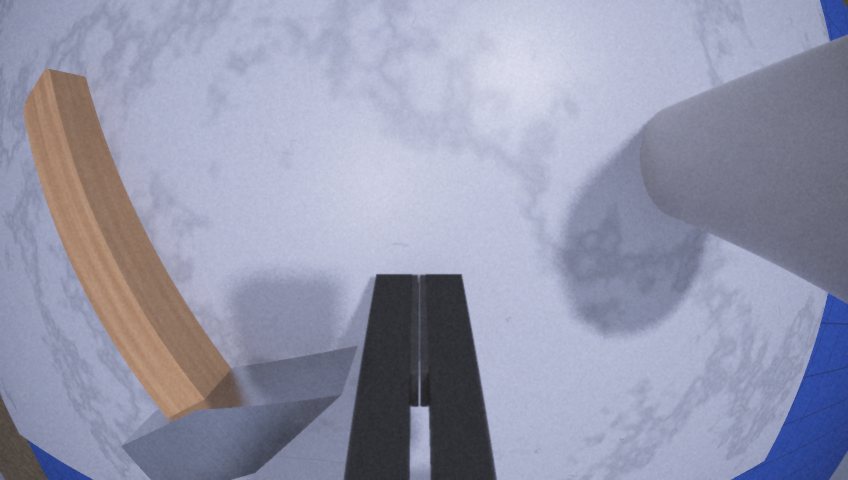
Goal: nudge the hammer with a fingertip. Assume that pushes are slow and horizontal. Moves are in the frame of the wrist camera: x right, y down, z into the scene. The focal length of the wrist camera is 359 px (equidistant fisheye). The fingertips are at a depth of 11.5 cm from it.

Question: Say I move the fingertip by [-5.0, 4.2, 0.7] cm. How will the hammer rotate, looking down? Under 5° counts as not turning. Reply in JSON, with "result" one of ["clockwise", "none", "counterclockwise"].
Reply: {"result": "clockwise"}
